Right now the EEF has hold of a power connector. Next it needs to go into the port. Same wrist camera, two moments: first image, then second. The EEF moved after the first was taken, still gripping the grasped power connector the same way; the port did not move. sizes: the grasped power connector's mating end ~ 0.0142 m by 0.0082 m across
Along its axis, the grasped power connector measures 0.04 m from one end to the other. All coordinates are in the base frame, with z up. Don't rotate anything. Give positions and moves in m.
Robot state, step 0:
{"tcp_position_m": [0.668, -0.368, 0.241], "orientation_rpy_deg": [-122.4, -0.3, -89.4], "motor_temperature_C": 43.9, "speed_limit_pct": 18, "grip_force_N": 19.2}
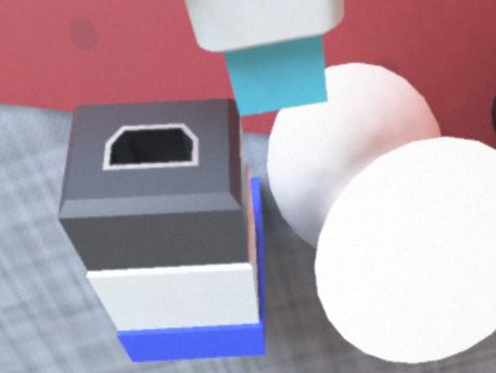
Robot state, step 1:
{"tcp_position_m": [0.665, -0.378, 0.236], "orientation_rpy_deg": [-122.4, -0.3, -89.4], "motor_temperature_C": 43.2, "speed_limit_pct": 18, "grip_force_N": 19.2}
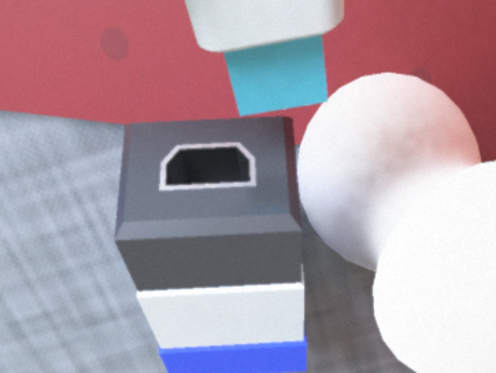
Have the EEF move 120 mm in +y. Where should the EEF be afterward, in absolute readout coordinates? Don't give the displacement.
[0.665, -0.258, 0.236]

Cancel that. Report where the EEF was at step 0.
[0.668, -0.368, 0.241]
